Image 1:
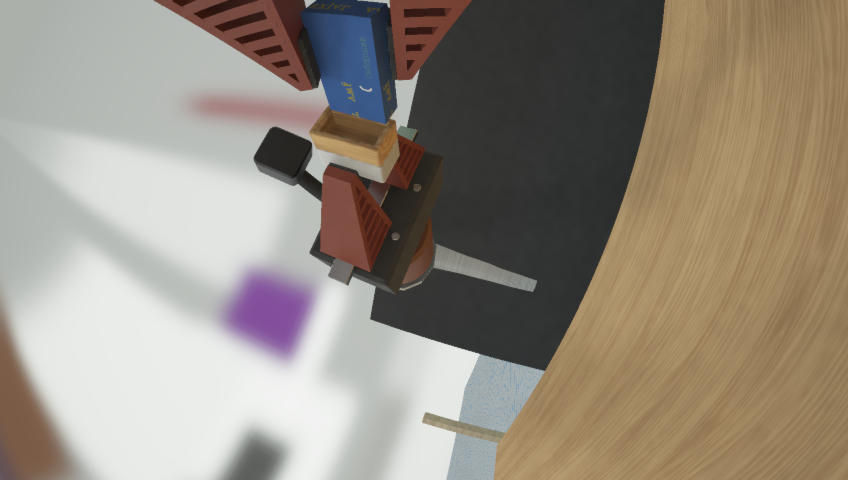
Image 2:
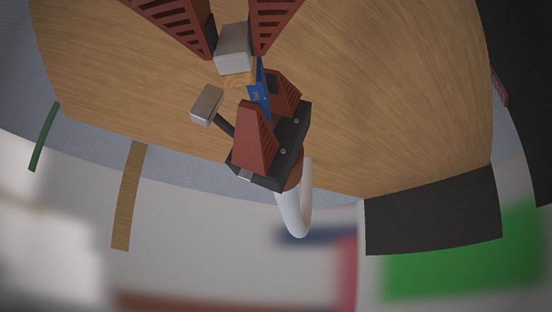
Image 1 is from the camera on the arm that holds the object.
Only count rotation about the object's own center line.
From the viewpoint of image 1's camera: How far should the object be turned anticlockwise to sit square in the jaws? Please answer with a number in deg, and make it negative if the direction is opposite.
26
